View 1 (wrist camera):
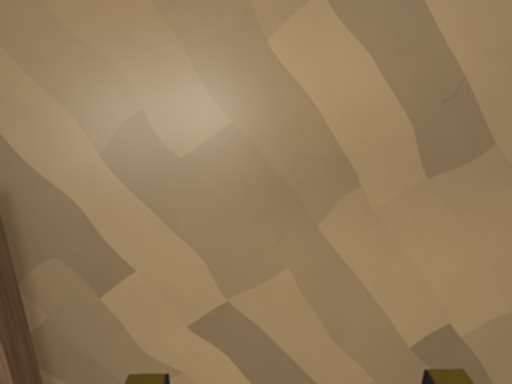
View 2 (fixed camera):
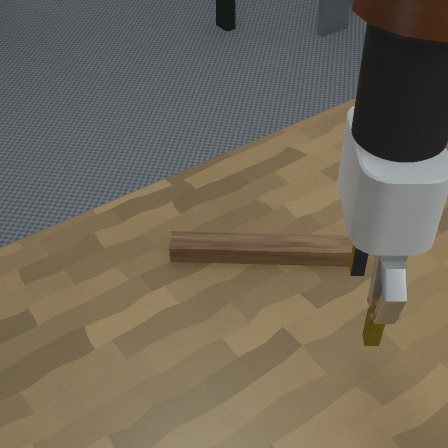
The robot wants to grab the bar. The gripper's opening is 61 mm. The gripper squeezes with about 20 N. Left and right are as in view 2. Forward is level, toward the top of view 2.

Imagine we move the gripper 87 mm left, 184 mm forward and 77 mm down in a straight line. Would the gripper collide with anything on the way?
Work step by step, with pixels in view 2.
Path of the gripper's tip: (363, 304) to (245, 222)
Height above the table: 84 mm to 7 mm
After 188 mm, a finger hits the bar at (263, 250).
Answer: Yes
